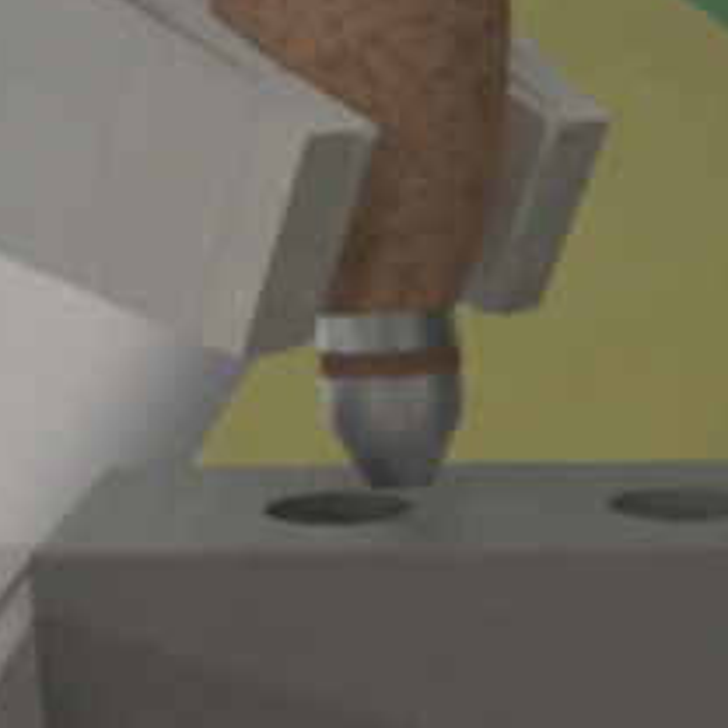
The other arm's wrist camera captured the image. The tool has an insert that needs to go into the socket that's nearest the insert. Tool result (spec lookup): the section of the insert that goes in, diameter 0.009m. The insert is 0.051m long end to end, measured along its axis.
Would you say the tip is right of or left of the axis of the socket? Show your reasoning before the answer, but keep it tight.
Tip at (401, 484), socket at (339, 508)
Gap along the axis ≈ 1.3 mm
Pushed straight in, it lands at (401, 503)
Its miss has a component of 62.8 px right
Scale that way ≈ 15.41 px/mm
Offset = 62.8 / 15.41 = 4.1 mm
=> Right
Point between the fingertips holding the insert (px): (438, 231)
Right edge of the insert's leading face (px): (434, 481)
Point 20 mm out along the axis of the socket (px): (327, 189)
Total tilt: 4°
